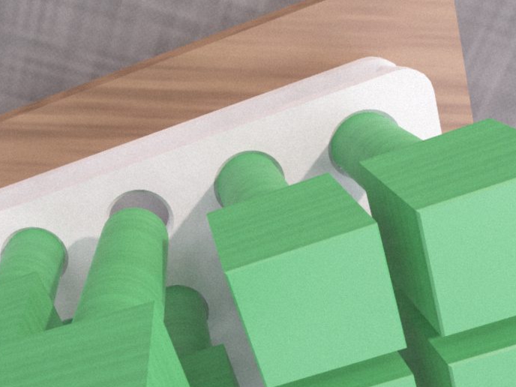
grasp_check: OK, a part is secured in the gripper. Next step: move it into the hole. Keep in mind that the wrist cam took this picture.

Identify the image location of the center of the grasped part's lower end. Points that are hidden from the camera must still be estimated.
(134, 238)
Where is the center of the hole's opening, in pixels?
(139, 222)
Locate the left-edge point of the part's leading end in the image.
(101, 238)
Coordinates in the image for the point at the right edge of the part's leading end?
(168, 239)
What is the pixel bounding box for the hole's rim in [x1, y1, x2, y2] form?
[108, 193, 169, 249]
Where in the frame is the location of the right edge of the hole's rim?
(169, 221)
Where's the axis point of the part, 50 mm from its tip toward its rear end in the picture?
(115, 341)
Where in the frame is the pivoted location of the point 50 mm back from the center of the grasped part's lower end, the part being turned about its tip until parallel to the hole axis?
(135, 343)
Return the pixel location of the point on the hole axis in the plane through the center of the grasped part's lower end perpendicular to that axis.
(139, 248)
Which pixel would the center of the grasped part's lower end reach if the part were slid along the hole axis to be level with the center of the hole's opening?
(134, 212)
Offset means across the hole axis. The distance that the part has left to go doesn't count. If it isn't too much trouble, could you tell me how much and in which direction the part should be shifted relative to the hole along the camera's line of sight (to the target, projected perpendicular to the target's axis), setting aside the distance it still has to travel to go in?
3.3 mm away from the camera
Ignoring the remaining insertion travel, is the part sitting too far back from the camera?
No.
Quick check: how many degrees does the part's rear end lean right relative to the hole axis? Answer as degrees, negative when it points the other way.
-5
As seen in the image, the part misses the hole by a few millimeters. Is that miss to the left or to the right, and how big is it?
To the left, 1.4 mm
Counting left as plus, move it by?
-1.4 mm
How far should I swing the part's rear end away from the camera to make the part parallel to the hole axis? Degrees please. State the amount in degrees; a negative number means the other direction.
0
